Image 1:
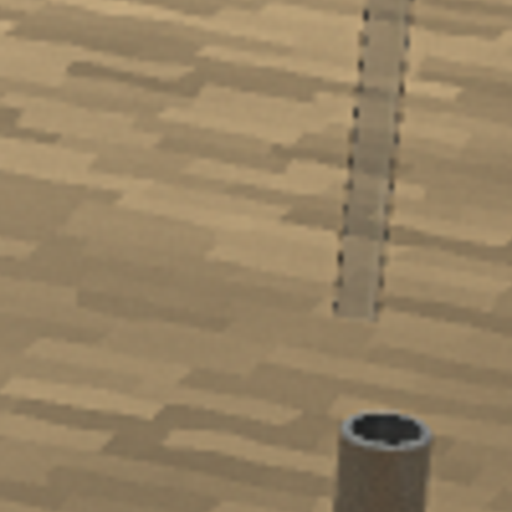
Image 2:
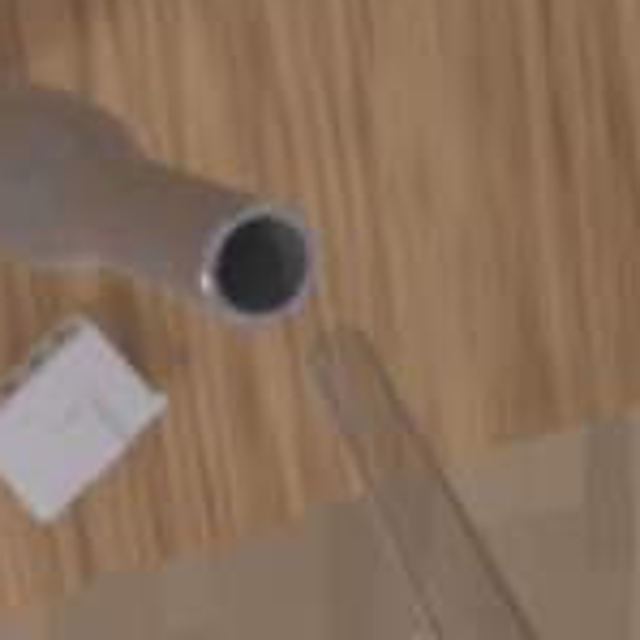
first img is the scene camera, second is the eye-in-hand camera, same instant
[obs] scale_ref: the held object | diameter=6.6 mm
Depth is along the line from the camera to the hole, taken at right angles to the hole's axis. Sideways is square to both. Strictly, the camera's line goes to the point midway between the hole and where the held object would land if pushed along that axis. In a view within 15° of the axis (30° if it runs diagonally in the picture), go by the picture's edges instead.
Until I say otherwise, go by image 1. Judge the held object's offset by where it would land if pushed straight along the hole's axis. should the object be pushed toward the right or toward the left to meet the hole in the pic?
toward the right

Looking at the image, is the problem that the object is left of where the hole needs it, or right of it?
It's left of it.

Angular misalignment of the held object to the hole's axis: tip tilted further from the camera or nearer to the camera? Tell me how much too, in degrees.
21° nearer

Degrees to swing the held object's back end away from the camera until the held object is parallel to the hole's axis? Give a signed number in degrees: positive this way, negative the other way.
-21

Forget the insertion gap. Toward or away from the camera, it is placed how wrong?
Too far away from the camera

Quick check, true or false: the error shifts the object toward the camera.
False
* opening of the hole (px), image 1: [386, 429]
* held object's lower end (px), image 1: [355, 319]
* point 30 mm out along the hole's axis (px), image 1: [404, 230]
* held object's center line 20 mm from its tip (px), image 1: [370, 176]
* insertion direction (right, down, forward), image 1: [-0.10, 0.90, 0.42]
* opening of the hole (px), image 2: [262, 265]
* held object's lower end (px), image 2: [340, 358]
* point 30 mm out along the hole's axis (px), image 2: [429, 333]
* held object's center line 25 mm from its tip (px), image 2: [392, 459]
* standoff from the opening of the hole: 15.5 mm
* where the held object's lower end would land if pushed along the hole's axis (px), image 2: [260, 322]
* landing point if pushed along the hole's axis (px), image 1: [347, 420]
